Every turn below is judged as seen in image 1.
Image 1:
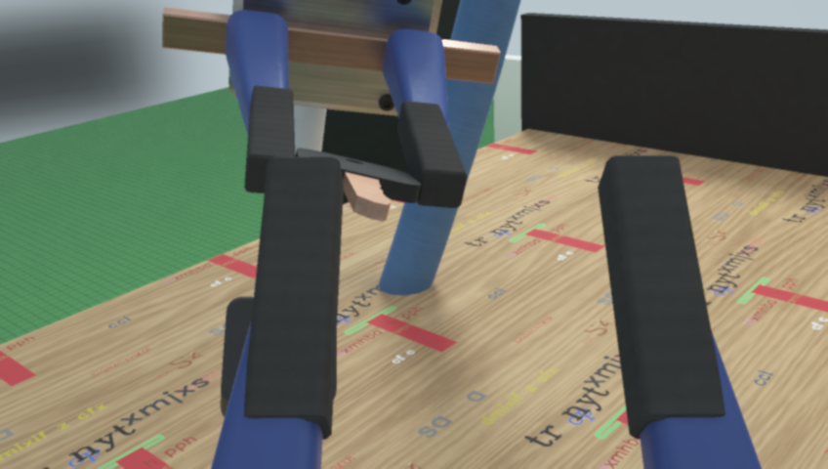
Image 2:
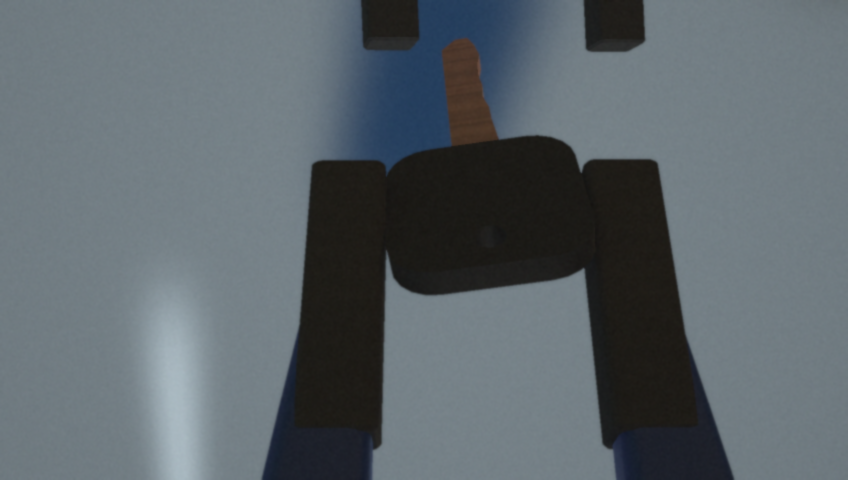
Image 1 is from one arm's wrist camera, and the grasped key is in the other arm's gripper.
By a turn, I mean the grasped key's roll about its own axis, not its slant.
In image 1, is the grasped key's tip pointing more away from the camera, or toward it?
toward
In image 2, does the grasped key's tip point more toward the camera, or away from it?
away
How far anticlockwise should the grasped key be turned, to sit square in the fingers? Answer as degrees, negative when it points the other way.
+8
